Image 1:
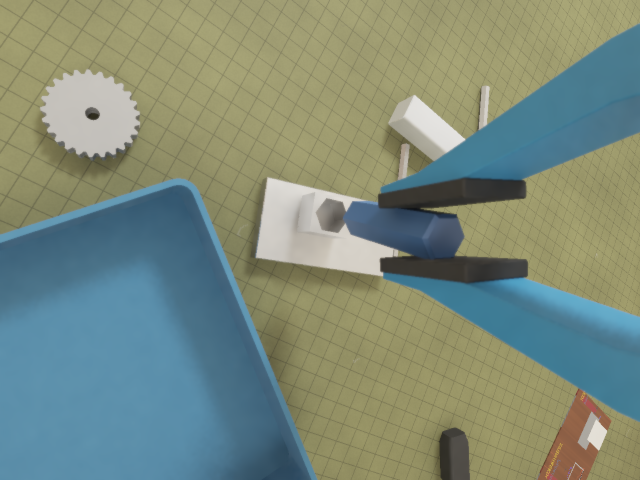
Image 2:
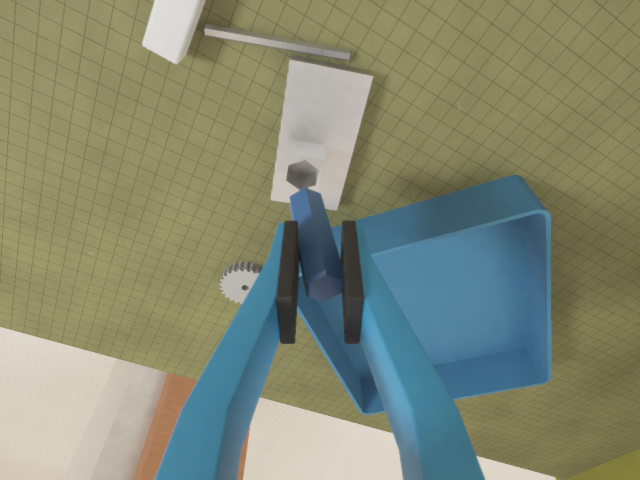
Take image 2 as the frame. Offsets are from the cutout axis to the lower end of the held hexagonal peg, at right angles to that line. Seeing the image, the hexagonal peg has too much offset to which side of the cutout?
The right
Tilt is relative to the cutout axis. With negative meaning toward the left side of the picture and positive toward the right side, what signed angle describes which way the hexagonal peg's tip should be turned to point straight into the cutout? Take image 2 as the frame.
+9°
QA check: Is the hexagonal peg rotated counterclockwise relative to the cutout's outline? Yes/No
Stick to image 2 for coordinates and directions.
Yes
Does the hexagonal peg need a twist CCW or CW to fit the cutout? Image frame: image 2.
It needs an 11° twist CW.
